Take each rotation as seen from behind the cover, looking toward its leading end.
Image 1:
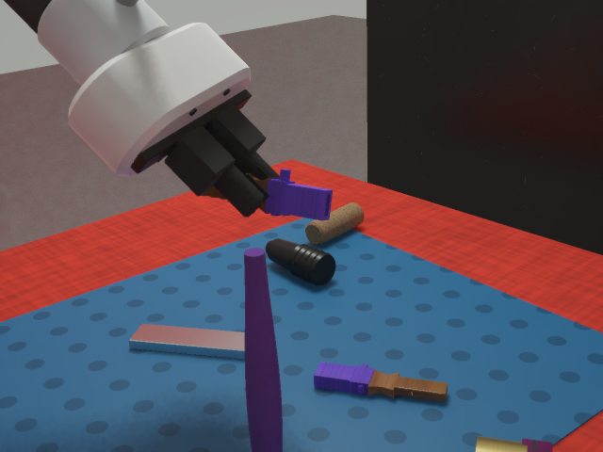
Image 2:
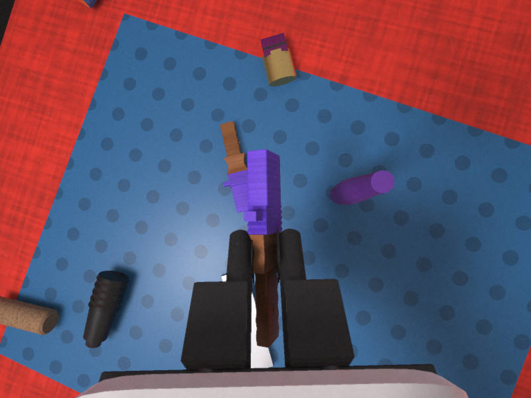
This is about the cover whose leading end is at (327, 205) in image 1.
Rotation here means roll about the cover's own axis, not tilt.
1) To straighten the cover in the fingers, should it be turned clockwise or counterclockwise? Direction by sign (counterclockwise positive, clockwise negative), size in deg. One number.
-23
